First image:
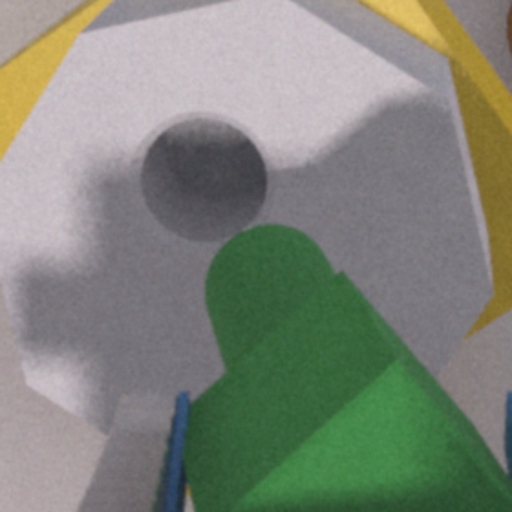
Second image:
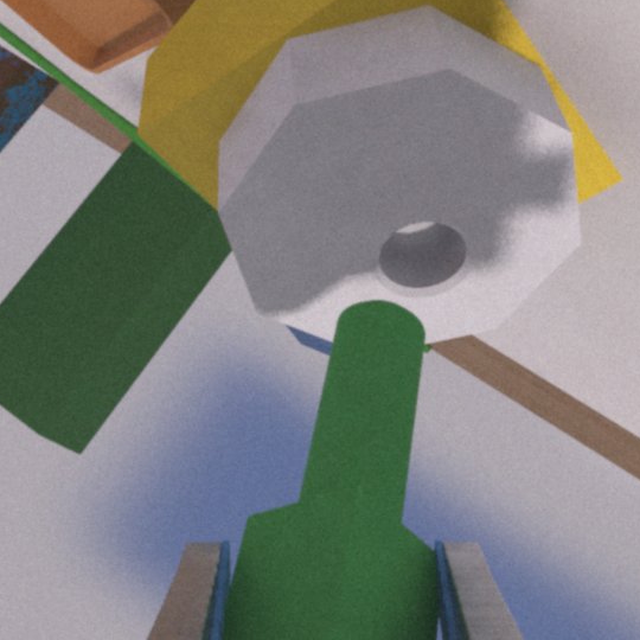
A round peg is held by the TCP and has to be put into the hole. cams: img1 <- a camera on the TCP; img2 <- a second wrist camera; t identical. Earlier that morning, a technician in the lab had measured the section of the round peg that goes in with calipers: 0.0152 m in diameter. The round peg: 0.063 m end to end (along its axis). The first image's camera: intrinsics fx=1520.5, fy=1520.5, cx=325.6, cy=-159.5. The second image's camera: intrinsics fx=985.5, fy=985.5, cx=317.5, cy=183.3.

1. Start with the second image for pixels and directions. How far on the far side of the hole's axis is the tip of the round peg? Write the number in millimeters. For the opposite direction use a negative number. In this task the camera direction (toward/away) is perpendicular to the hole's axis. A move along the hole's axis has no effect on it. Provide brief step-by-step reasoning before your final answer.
The second image: leading end at (382, 321), hole at (424, 260)
The first image: leading end at (266, 282), hole at (202, 183)
Let g be the gap along the axis, d the offset away from the second image's camera, and s the offset to the right in the second image
s ≈ -9.5 mm
In the second image it looks 8.6 mm out along the axis: 0.69 g + 0.73 d + 0.03 s = 8.6
In the first image it looks 7.2 mm out along the axis: 0.35 g - 0.76 d + 0.55 s = 7.2
Solving: g = 20.3 mm, d = -7.0 mm
=> -7.0
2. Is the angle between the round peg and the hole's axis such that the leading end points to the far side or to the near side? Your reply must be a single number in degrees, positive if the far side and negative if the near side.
-1
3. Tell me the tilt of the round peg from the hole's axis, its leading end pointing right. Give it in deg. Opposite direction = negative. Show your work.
Leading end at (382, 321)
50 mm back along its center line: (333, 605)
If it were straight, that would be at (428, 597)
The difference has a component of 96.1 px left
At about 7.52 px/mm, that's 96.1 / 7.52 = 12.8 mm
Its tail end leans asin(12.8 / 50) = 15° that way, so its leading end points right
=> 15
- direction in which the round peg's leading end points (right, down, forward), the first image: [-0.18, -0.03, 0.98]
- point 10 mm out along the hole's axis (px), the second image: (432, 297)
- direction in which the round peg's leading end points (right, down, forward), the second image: [0.18, -0.66, 0.73]
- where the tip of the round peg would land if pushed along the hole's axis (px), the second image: (369, 243)
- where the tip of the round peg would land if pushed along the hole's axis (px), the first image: (283, 222)
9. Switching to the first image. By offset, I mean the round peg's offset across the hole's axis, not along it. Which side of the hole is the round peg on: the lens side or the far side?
the far side
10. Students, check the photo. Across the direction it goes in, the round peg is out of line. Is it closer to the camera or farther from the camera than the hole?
Farther
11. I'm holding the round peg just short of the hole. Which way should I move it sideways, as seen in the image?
Left.
